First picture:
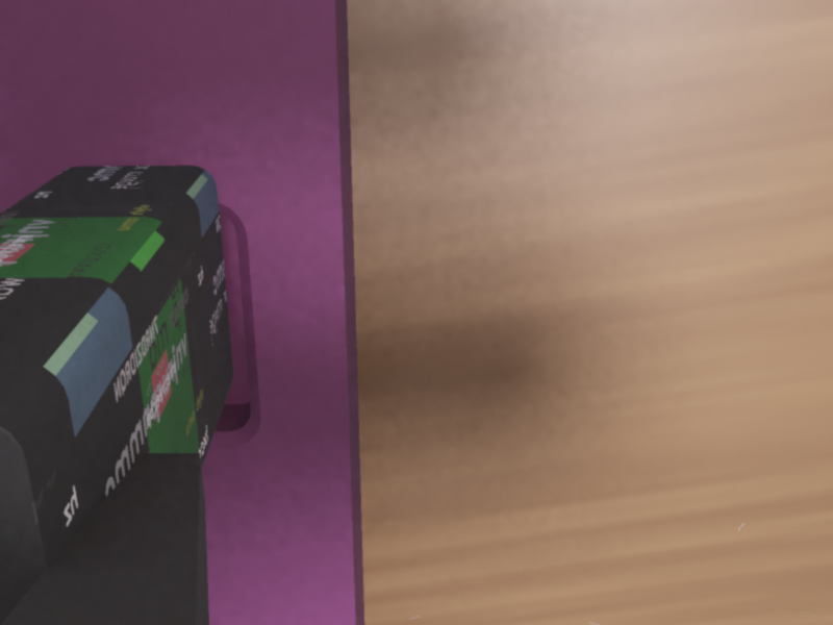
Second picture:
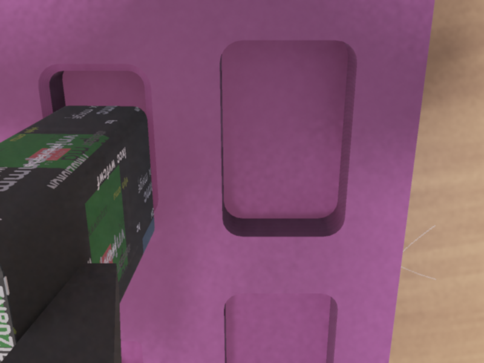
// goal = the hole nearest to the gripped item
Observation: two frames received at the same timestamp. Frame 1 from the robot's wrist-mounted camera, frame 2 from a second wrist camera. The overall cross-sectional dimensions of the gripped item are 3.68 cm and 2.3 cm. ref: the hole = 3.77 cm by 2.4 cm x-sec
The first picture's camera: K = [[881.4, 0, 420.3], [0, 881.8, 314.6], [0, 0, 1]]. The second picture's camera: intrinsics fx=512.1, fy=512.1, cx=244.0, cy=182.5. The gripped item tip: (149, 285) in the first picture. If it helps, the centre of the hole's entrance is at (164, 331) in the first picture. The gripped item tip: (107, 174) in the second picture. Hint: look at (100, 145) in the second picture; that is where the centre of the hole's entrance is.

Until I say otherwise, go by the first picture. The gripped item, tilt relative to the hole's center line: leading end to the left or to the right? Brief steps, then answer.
Leading end at (149, 285)
50 mm back along its center line: (26, 459)
If it were straight, that would be at (3, 453)
The difference has a component of 21.5 px to the right
At about 10.11 px/mm, that's 21.5 / 10.11 = 2.1 mm
Its rear end leans asin(2.1 / 50) = 2° that way, so its leading end points to the left
=> left

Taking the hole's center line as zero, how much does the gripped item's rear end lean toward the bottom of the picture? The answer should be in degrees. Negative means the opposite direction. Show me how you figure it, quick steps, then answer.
Leading end at (149, 285)
50 mm back along its center line: (26, 459)
If it were straight, that would be at (3, 453)
The difference has a component of 6.5 px toward the bottom of the picture
At about 8.99 px/mm, that's 6.5 / 8.99 = 0.7 mm
Its rear end leans asin(0.7 / 50) = 1° that way, so its leading end points toward the top of the picture
=> +1

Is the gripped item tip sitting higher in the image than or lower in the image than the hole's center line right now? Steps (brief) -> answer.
Leading end at (149, 285), hole at (164, 331)
Gap along the axis ≈ 0.9 mm
Pushed straight in, it lands at (150, 283)
Its miss has a component of 47.5 px toward the top of the picture
Scale that way ≈ 6.11 px/mm
Offset = 47.5 / 6.11 = 7.8 mm
=> higher
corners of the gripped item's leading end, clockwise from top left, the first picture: (53, 166), (215, 164), (235, 392), (89, 395)
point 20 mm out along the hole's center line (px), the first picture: (124, 387)
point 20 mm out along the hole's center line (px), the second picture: (77, 172)
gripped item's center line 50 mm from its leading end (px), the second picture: (22, 272)
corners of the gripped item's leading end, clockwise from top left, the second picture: (55, 105), (146, 106), (155, 238), (72, 237)
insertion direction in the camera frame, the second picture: [0.00, -0.36, 0.93]
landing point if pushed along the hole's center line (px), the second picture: (108, 173)
